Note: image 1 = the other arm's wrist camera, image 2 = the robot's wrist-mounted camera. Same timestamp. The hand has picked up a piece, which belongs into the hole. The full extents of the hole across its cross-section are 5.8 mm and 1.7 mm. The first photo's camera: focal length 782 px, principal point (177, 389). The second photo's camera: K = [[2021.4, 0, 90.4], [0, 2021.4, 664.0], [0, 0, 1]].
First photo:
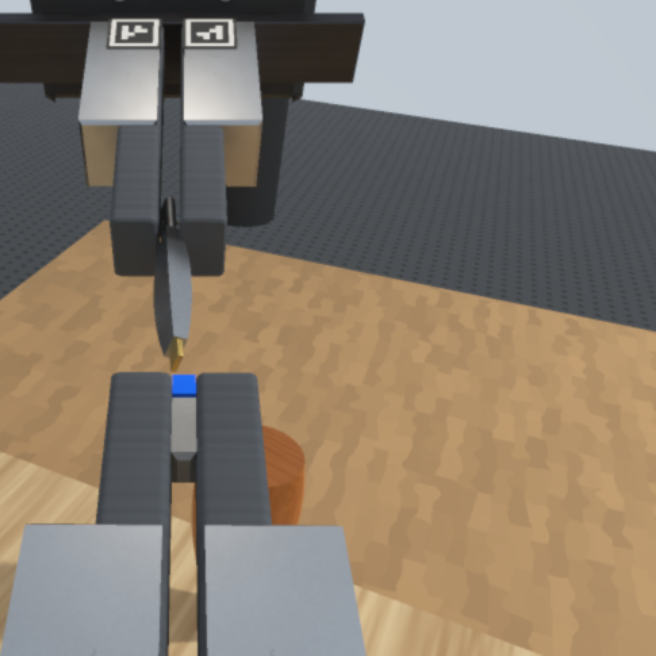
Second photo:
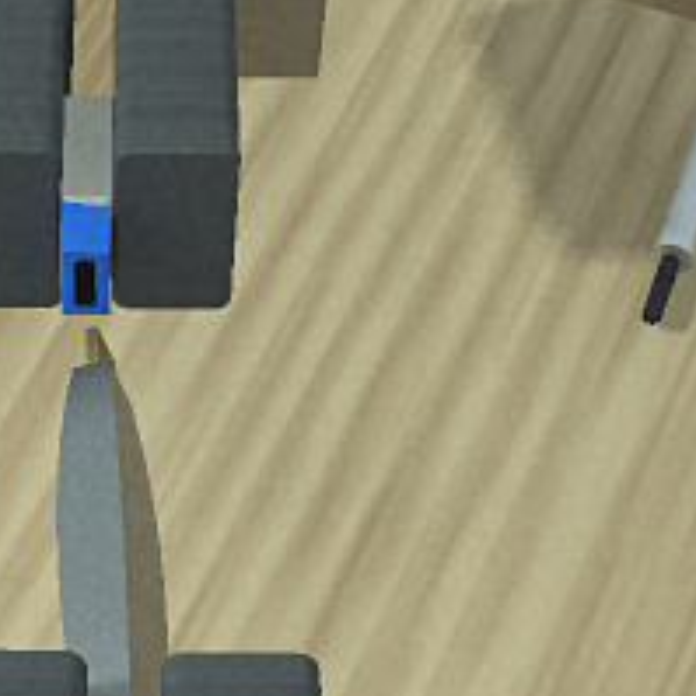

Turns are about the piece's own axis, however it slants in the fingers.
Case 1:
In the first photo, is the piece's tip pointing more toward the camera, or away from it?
toward
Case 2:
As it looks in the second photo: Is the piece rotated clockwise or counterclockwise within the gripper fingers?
counterclockwise
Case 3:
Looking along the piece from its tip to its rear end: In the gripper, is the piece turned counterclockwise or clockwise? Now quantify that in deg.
clockwise, 20°
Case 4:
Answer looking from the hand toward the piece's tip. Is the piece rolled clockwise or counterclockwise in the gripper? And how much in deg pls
counterclockwise, 20°
